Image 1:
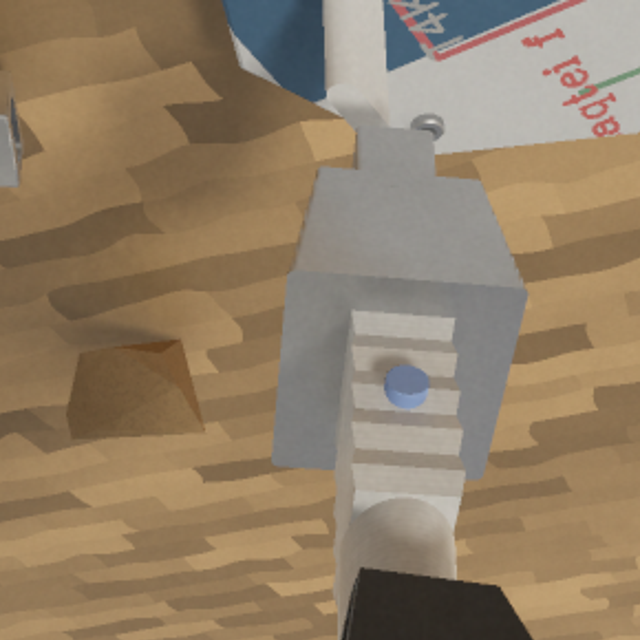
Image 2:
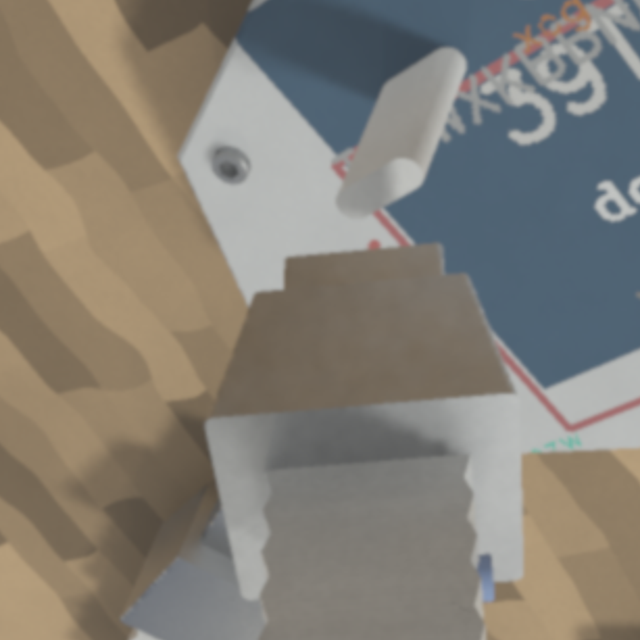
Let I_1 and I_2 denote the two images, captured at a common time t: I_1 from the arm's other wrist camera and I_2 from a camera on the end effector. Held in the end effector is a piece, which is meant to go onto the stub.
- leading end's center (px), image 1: (387,186)
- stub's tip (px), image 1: (358,113)
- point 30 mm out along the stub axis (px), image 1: (368,316)
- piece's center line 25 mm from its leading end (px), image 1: (390,323)
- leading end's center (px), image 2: (366,283)
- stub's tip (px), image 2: (378,189)
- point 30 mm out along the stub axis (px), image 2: (303,374)
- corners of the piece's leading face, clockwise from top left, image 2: (283,255), (442,240), (446,310), (293,324)
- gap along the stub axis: 12 mm
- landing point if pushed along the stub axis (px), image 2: (394,211)
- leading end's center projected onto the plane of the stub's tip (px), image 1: (382,105)

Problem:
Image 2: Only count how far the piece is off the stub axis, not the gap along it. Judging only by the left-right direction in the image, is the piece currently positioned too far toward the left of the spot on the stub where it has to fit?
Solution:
No

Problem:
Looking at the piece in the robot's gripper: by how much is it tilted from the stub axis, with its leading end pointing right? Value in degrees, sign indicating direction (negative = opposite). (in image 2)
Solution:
-13

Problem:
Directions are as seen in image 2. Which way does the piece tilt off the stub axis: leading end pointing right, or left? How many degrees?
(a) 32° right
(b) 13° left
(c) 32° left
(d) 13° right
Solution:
b

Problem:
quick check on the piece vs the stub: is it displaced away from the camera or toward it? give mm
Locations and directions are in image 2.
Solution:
away from the camera, 2 mm

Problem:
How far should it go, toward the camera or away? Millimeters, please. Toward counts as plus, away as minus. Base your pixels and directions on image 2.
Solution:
+2 mm

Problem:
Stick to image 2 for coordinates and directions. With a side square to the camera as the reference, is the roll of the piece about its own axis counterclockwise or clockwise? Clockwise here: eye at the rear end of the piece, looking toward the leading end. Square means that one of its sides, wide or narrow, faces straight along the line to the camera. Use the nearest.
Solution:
counterclockwise

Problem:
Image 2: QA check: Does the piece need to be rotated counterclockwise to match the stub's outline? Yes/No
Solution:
Yes

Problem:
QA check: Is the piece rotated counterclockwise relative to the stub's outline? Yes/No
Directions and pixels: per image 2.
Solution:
No

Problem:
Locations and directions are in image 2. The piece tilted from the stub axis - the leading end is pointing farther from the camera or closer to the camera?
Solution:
farther
